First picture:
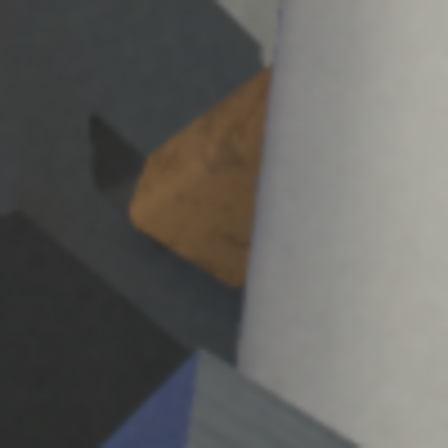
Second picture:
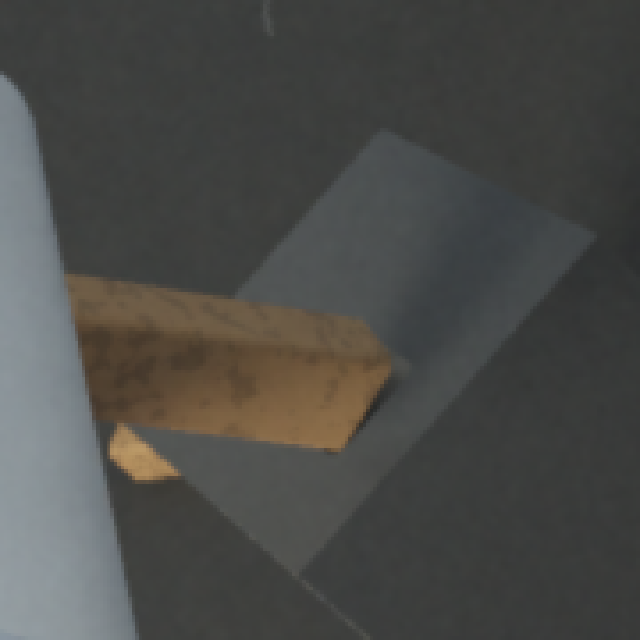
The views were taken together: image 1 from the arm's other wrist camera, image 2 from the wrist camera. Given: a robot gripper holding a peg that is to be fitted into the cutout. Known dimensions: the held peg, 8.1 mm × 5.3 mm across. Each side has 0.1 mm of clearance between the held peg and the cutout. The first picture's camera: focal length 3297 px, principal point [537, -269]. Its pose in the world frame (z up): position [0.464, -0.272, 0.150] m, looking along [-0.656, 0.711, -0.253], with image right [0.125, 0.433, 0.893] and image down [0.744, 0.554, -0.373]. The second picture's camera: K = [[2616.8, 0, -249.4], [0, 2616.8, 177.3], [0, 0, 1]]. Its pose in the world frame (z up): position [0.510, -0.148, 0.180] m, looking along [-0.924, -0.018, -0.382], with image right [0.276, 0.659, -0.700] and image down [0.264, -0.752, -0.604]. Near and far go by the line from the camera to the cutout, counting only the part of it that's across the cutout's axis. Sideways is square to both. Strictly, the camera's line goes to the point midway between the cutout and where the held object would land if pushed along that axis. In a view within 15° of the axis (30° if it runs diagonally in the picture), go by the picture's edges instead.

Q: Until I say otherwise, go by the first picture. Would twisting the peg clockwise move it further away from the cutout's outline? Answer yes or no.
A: Yes

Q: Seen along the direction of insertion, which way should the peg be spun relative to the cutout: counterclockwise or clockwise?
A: It should be spun counterclockwise.

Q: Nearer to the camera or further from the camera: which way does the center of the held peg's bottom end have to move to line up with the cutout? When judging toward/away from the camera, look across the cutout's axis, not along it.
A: further

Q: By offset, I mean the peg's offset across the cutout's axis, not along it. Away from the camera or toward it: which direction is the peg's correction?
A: Away from the camera.

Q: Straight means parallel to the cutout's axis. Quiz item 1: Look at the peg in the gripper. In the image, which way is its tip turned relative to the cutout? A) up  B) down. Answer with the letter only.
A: B

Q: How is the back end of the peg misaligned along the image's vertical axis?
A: Tilted up

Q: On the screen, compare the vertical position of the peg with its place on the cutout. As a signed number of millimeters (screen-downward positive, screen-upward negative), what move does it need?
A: -3 mm

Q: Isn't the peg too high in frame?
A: No

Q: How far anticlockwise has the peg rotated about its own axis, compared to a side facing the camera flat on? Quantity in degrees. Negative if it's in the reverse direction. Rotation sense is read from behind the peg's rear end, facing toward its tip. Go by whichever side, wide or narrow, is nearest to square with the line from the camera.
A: 28

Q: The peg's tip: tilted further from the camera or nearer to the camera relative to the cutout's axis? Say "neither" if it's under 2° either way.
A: further
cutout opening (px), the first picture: [129, 181]
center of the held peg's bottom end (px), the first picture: [198, 218]
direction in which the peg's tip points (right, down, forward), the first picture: [-0.60, 0.48, 0.64]
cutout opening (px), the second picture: [355, 398]
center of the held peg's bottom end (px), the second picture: [347, 384]
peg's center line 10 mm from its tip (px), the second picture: [229, 367]
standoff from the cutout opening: 4 mm
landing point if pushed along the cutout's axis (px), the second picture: [385, 419]
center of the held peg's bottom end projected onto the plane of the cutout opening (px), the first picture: [132, 244]

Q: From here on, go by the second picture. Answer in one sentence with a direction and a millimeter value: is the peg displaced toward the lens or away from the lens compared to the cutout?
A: It is displaced 4 mm toward the lens.
